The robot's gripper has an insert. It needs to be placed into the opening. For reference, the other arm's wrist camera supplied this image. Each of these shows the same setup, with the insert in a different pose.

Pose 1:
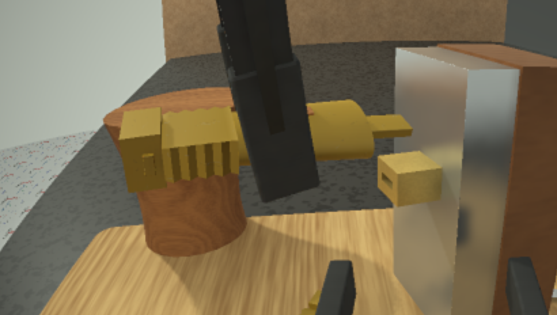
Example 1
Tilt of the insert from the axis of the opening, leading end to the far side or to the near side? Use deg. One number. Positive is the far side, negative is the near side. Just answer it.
3

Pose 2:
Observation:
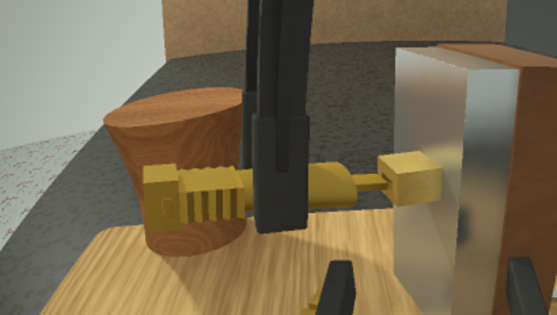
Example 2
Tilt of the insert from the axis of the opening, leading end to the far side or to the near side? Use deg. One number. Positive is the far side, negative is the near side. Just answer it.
8

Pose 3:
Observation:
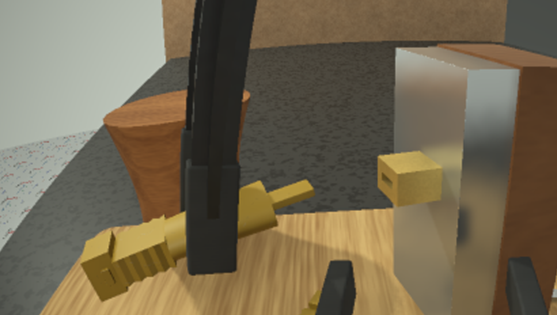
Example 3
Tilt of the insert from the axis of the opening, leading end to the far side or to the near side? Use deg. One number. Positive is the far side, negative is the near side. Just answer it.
-1

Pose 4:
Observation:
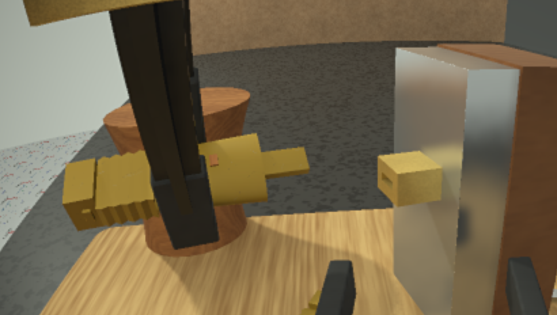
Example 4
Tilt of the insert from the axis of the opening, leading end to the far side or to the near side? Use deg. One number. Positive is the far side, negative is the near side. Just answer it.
0

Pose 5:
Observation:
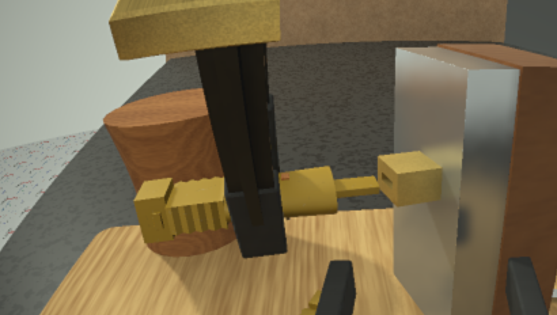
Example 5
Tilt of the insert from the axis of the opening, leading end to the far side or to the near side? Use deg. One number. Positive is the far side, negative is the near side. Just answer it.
-8

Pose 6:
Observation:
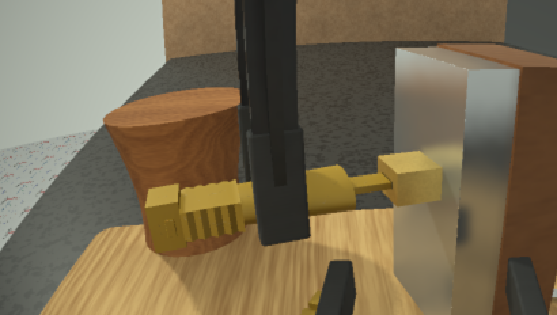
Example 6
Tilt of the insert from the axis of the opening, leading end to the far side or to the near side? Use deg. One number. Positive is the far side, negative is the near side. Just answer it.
0

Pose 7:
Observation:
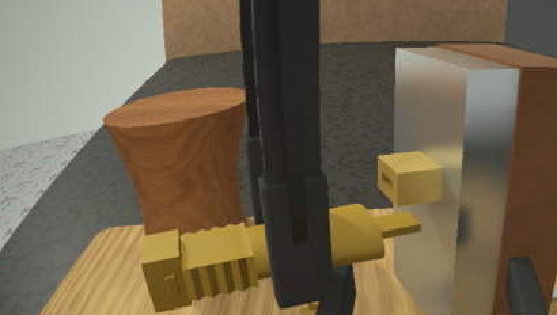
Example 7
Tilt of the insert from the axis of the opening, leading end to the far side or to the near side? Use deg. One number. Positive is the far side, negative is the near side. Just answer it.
2
